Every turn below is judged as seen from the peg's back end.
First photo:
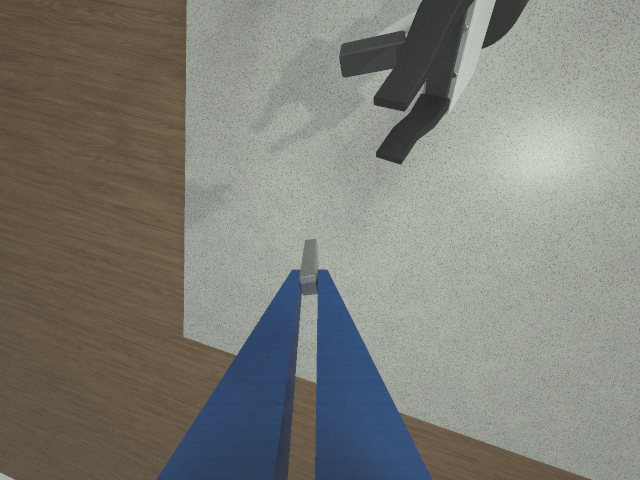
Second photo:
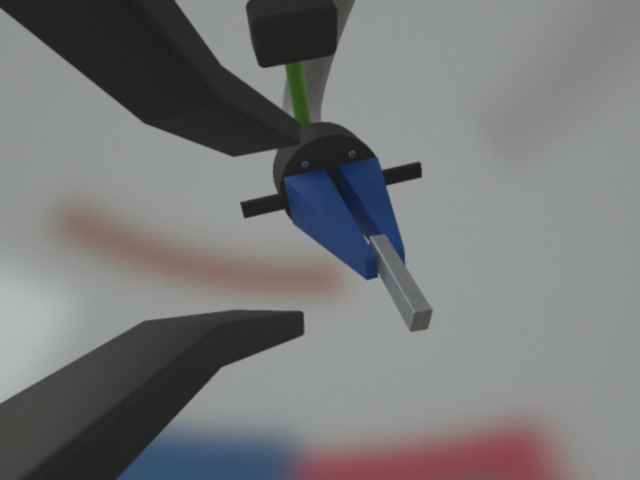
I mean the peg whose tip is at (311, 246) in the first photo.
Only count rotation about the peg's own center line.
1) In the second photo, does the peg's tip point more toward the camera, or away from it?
toward
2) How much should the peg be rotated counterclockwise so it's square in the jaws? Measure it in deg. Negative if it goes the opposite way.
-7.9
